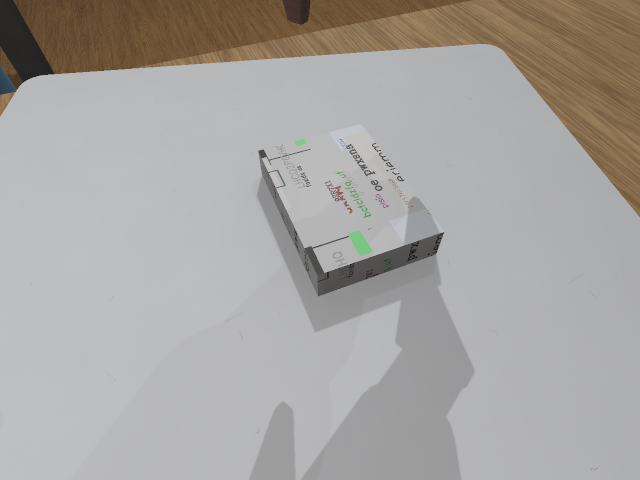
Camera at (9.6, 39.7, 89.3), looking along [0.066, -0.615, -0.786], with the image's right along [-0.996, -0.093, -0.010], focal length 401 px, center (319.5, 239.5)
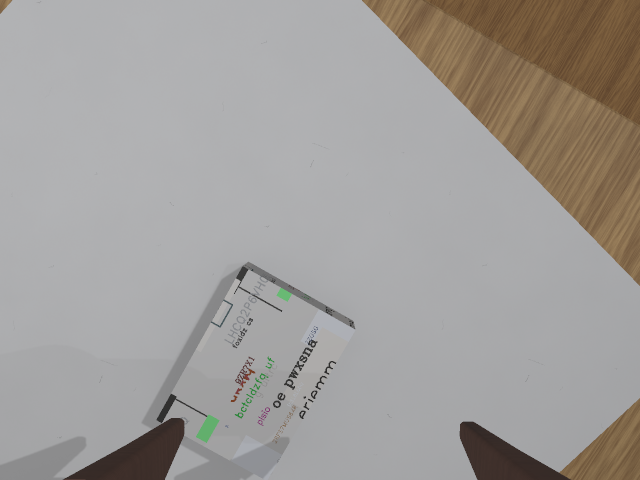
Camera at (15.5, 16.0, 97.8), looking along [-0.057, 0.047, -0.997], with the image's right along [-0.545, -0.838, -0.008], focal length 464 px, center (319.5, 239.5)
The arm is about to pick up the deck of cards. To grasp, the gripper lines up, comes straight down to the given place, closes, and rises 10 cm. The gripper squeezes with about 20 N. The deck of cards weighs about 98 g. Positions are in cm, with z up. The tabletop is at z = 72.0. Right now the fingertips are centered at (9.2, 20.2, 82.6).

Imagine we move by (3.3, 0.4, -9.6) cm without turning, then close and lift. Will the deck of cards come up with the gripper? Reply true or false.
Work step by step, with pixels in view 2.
Open fingertips: (197, 296) and (369, 298)
Their height above the table: 1.0 cm
Way in: clear.
The fingers overlap it by 0.9 cm from their tips.
They meet a corner or a slope.
That's too steep for friction to hold.
Answer: false

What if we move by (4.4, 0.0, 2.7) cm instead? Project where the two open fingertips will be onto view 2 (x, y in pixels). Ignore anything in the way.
(65, 344) and (403, 347)

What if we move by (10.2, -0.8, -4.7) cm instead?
(97, 169) and (316, 171)

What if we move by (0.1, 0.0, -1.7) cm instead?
(197, 404) and (445, 407)

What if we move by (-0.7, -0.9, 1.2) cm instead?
(209, 450) and (508, 453)
